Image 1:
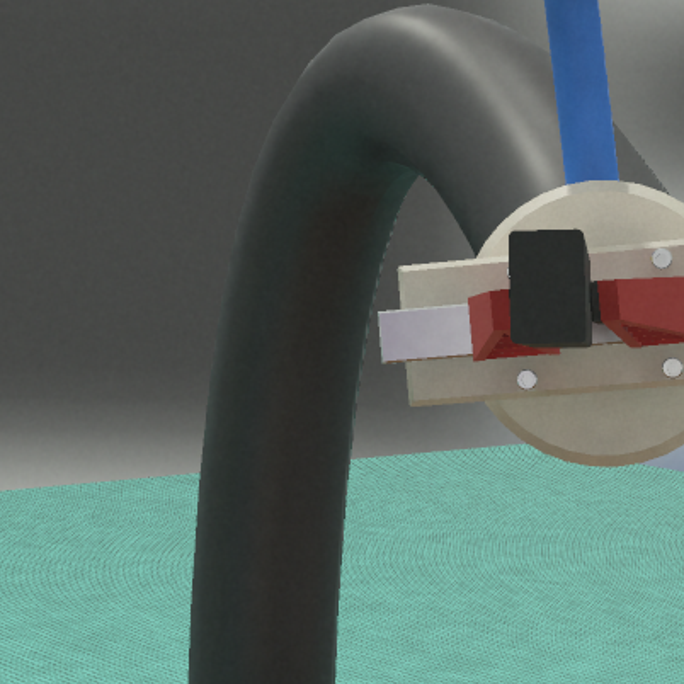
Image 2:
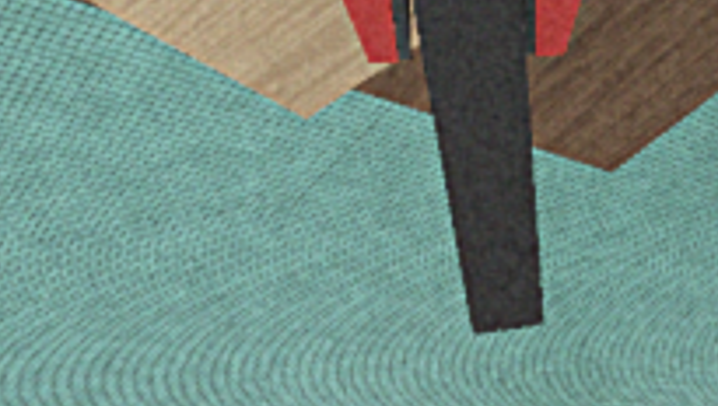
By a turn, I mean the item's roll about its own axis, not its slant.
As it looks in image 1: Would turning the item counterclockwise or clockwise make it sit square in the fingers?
counterclockwise
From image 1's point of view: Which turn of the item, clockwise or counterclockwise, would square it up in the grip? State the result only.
counterclockwise
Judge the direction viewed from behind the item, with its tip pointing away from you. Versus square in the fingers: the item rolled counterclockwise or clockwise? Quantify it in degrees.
counterclockwise, 4°
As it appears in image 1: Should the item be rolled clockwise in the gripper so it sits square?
no
